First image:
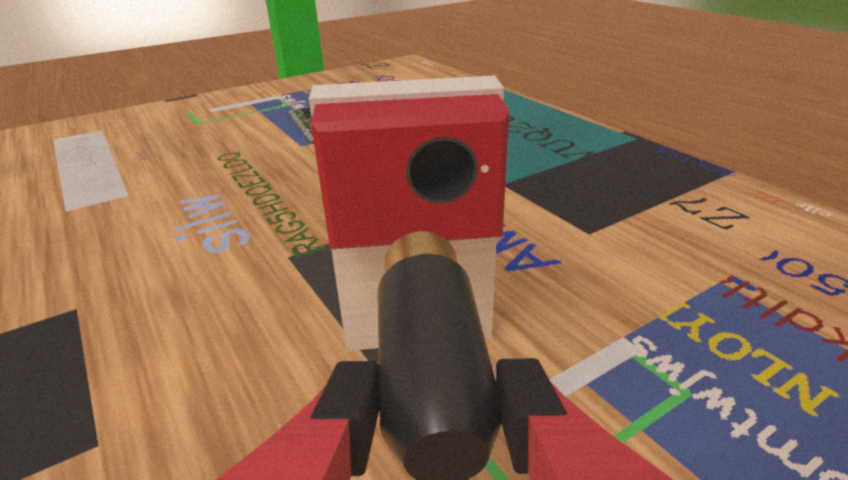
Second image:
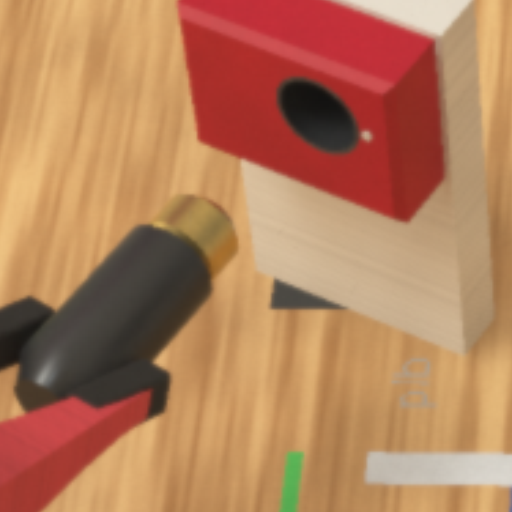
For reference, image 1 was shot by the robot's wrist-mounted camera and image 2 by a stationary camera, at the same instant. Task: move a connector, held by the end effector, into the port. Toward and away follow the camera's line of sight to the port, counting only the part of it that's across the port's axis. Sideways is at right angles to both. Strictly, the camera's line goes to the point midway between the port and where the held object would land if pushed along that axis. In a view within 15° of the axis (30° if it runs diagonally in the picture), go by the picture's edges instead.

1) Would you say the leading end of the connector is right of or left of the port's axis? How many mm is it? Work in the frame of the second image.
left, 2.4 mm
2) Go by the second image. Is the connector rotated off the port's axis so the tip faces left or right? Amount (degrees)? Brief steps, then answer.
Tip at (210, 219)
50 mm back along its center line: (59, 386)
If it were straight, that would be at (61, 387)
The difference has a component of 1.7 px left
At about 5.36 px/mm, that's 1.7 / 5.36 = 0.3 mm
Its tail end leans asin(0.3 / 50) = 0° that way
So: 0 degrees
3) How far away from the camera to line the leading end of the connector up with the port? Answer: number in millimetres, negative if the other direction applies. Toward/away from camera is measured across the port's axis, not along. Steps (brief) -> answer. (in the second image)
The second image: tip at (210, 219), port at (317, 116)
The first image: tip at (419, 256), port at (442, 171)
Let g be the gap along the axis, d the offset away from the second image's camera, and s the offset to the right in the second image
s ≈ -2.4 mm
In the second image it looks 29.2 mm out along the axis: 0.82 g + 0.58 d = 29.2
In the first image it looks -10.4 mm across the axis (right is positive): -0.72 d + 0.7 s = -10.4
Solving: g = 27.0 mm, d = 12.1 mm
So: -12.1
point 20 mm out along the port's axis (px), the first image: (451, 206)
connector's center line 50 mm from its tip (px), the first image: (442, 430)
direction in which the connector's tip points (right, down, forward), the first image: [-0.09, -0.54, 0.83]
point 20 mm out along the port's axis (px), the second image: (262, 178)
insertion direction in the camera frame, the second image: [0.49, -0.65, 0.58]
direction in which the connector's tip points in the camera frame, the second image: [0.50, -0.65, 0.58]
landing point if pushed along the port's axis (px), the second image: (285, 134)
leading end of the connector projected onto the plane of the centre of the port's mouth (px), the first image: (412, 202)
